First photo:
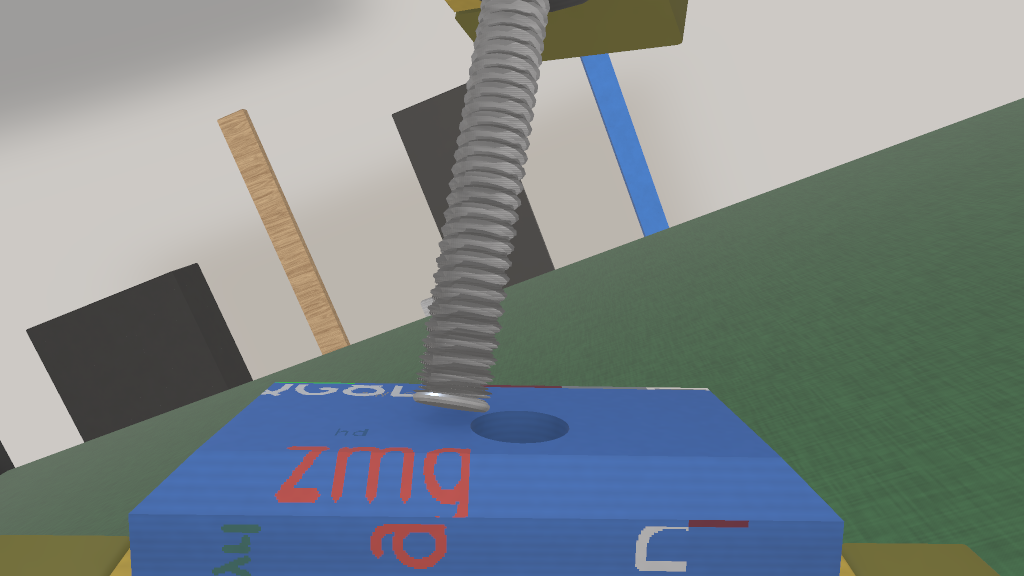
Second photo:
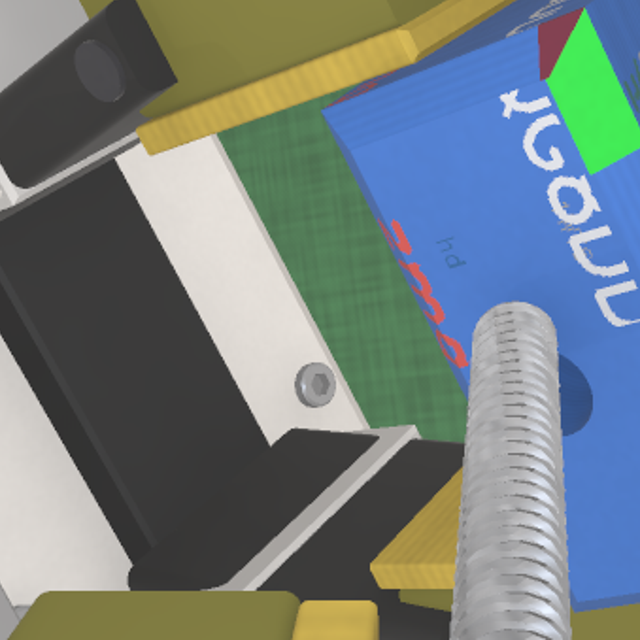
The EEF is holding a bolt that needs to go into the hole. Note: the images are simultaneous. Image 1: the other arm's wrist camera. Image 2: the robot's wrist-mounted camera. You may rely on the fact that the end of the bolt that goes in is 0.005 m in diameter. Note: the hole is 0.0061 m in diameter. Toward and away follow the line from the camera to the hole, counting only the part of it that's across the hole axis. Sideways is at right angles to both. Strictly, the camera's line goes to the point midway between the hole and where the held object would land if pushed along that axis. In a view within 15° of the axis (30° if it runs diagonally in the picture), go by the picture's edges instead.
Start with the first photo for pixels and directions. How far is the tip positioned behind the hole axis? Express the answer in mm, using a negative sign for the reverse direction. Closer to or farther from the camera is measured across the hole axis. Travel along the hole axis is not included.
0.6
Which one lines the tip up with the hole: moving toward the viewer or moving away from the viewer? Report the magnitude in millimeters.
toward, 0.6 mm
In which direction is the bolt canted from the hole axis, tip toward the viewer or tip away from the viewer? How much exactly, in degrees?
toward, 21°
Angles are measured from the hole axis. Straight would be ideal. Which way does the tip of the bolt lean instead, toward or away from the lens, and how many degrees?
Toward the lens, 21°
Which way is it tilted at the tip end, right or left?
left
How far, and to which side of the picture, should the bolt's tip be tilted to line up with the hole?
8° to the right
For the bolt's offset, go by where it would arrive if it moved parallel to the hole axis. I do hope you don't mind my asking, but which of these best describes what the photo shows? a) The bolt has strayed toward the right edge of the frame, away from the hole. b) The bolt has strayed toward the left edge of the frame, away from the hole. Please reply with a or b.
b
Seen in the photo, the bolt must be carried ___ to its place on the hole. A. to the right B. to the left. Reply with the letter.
A
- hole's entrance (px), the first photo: [519, 425]
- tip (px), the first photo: [450, 406]
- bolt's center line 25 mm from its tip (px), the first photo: [508, 50]
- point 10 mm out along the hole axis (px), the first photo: [523, 264]
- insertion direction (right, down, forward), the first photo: [-0.02, 0.99, 0.13]
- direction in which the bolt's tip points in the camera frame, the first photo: [-0.14, 0.96, -0.24]
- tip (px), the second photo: [515, 337]
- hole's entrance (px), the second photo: [544, 392]
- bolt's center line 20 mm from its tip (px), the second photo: [511, 562]
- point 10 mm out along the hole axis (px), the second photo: [475, 494]
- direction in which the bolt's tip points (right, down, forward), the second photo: [-0.03, -0.32, 0.95]
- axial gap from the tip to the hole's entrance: 1.0 mm
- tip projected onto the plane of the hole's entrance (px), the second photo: [521, 328]
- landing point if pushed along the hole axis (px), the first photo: [450, 422]
